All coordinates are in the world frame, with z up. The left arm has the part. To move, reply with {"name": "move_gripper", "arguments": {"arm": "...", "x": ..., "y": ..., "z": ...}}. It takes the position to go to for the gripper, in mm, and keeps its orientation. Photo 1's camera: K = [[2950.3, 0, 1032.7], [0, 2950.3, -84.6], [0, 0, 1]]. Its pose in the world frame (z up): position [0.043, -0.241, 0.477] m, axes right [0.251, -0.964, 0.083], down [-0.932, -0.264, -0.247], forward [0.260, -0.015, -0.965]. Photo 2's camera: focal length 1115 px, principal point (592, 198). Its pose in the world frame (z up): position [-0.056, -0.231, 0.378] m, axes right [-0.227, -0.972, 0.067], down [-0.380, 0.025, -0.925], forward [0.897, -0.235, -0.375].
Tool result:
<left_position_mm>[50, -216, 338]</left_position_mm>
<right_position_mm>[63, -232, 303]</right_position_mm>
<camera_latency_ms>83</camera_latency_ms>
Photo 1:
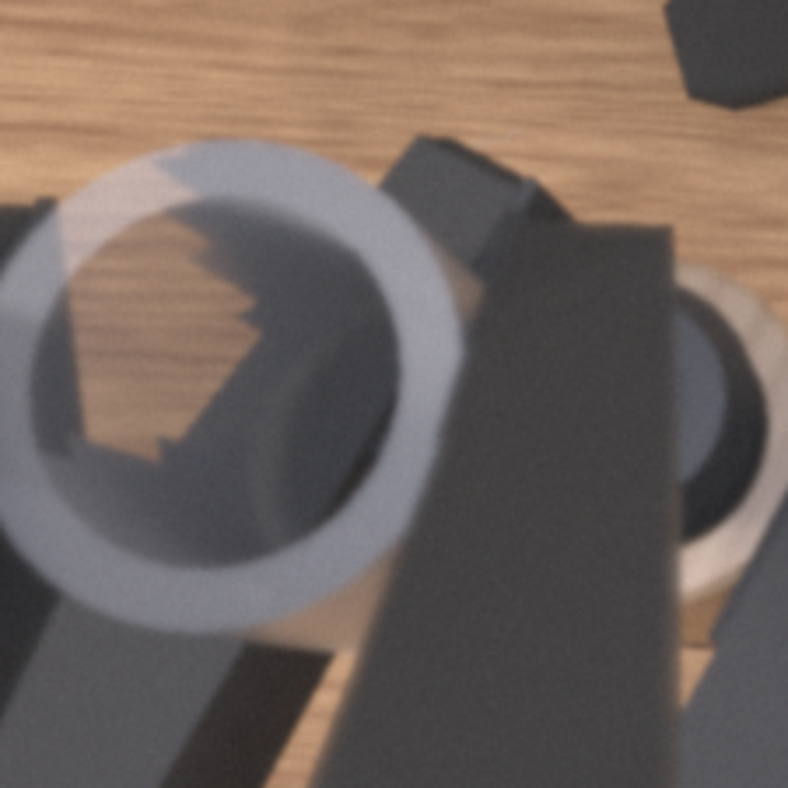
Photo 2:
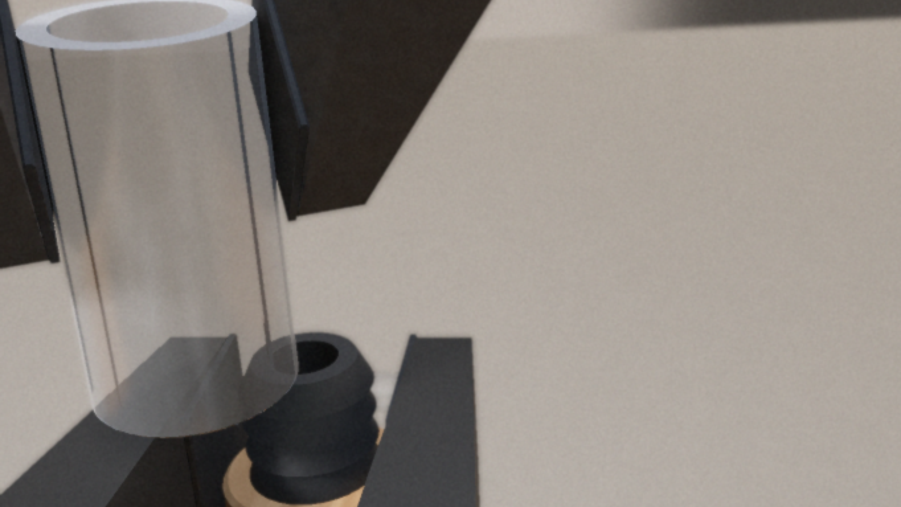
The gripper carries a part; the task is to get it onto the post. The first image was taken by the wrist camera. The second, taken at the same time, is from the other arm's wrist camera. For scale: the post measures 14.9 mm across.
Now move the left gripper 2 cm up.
{"name": "move_gripper", "arguments": {"arm": "left", "x": 50, "y": -216, "z": 358}}

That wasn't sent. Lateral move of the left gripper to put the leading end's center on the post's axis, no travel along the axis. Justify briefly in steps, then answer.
Now at [50, -216, 338]
Move by [6, -10, 1]
x: 50 + 6 = 56
y: -216 - 10 = -226
z: 338 + 1 = 339
Final answer: {"name": "move_gripper", "arguments": {"arm": "left", "x": 56, "y": -226, "z": 339}}
